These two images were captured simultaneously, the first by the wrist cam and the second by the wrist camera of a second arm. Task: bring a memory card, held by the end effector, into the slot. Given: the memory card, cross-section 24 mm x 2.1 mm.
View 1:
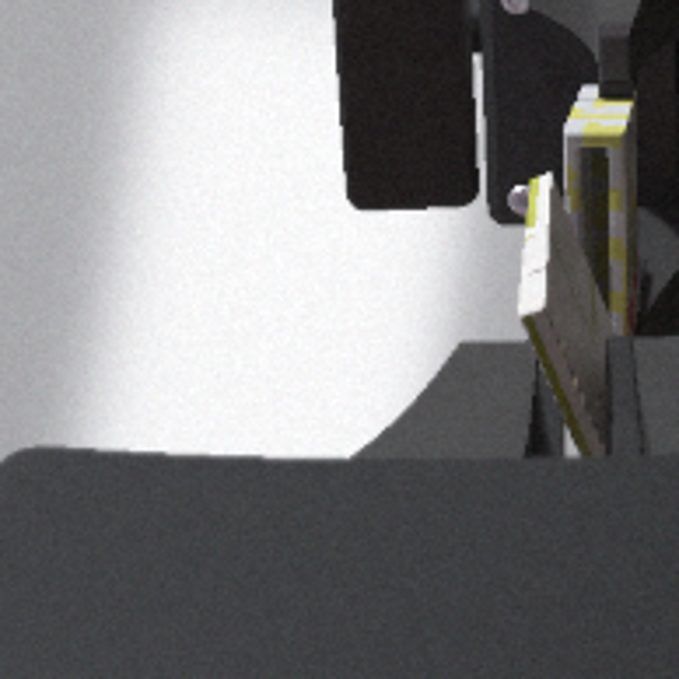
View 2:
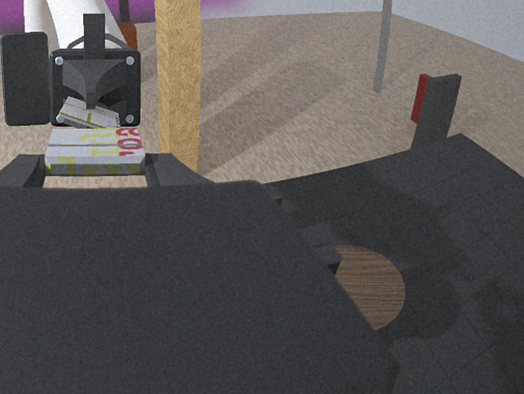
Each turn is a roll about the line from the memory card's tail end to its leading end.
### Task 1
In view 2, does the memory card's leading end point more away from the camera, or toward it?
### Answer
Toward

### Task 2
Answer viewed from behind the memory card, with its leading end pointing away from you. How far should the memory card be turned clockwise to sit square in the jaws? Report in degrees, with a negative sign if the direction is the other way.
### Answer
19.3

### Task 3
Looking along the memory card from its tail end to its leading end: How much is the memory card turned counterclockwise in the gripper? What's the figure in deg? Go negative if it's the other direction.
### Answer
19.3

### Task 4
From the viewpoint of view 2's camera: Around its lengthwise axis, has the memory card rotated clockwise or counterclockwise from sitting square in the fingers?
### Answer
Clockwise
